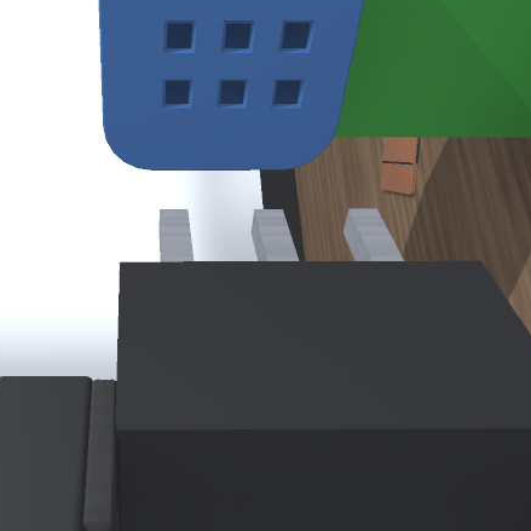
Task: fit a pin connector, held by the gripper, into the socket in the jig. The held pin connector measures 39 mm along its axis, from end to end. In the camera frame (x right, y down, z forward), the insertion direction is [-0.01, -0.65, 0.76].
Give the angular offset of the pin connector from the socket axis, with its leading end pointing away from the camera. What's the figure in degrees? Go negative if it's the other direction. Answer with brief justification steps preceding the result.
If it were straight, the pin connector would be seen about 38° from end-on
It's seen about 38° from end-on
Its rear end leans 38 - 38 = 0°
=> 0
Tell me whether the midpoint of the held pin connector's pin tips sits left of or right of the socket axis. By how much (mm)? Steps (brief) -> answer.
Leading end at x=260, y=258, socket at x=235, y=66
Gap along the axis ≈ 67.4 mm
Pushed straight in, it lands at x=214, y=69
Its miss has a component of 21.0 px left
Scale that way ≈ 4.86 px/mm
Offset = 21.0 / 4.86 = 4.3 mm
=> 4.3 mm left
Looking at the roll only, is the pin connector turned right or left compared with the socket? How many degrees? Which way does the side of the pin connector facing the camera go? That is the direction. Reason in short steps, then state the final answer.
Across its leading end, its midline runs from x=158, y=259 to x=363, y=258
Matched to the socket, that would run from x=158, y=259 to x=363, y=258
So it's rolled about 0°
=> 0 deg
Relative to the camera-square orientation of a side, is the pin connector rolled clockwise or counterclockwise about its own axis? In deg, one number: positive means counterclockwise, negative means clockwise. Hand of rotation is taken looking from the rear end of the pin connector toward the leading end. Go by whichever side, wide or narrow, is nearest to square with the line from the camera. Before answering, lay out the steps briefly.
Across its leading end, its midline runs from x=158, y=259 to x=363, y=258
Square to the camera, that would run from x=162, y=283 to x=365, y=232
So it's rolled about 18° clockwise
=> -18
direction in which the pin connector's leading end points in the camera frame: [-0.01, -0.65, 0.76]
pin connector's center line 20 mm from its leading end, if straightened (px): x=287, y=365
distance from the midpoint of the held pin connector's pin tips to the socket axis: 4.4 mm
